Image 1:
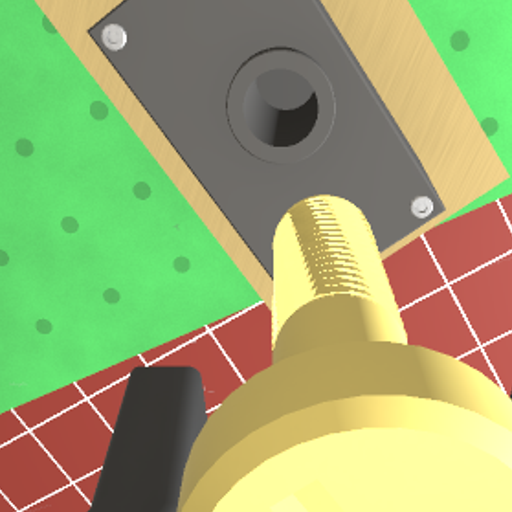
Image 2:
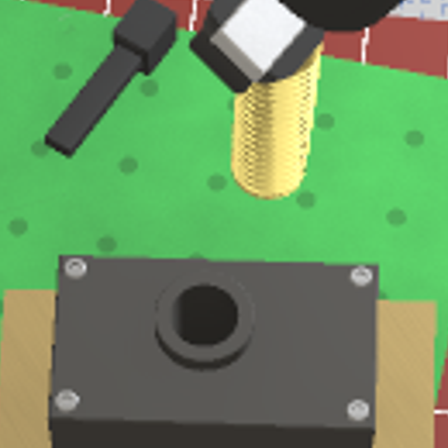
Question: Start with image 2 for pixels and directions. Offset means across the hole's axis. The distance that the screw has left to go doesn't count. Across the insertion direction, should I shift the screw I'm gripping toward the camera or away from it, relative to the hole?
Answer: I should shift it toward the camera.
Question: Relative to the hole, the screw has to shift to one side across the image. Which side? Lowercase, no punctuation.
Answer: left
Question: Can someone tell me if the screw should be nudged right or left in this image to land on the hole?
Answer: It should be nudged left.
